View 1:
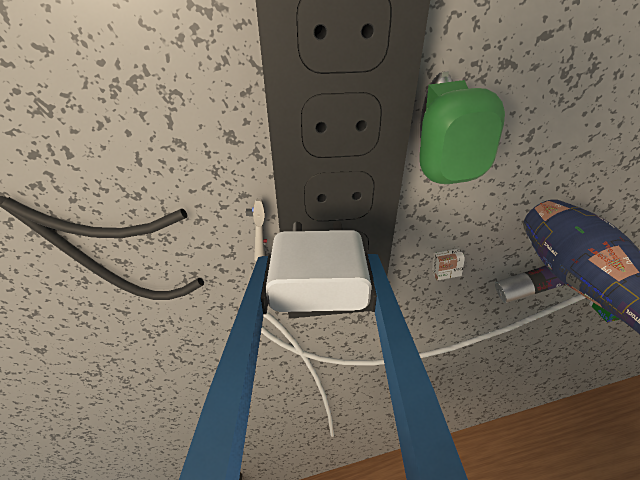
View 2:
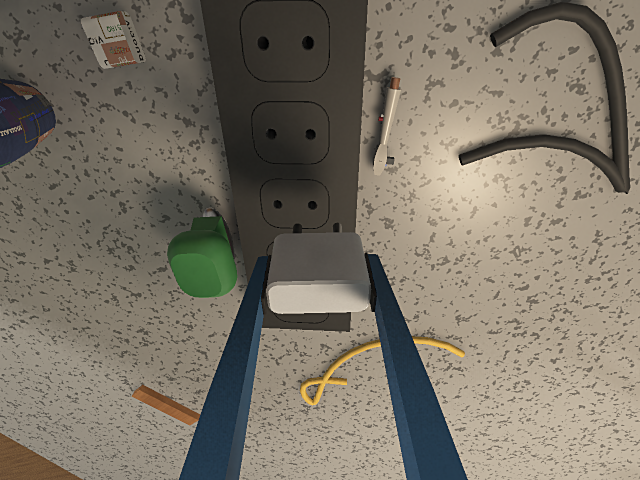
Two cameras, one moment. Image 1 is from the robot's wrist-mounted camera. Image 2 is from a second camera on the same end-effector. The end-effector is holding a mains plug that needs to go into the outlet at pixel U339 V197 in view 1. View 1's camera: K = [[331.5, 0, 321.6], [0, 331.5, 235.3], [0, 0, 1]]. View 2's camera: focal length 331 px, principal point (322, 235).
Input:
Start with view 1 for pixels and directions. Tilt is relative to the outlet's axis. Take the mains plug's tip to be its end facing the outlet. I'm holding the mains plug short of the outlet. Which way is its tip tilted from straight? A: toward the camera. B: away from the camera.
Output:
B
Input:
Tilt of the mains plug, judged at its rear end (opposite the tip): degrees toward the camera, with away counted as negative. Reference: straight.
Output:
3°
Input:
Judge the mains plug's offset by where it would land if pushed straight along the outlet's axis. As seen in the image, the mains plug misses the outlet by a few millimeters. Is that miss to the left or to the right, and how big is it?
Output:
To the left, 14.0 mm
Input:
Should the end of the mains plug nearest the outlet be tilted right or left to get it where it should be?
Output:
left
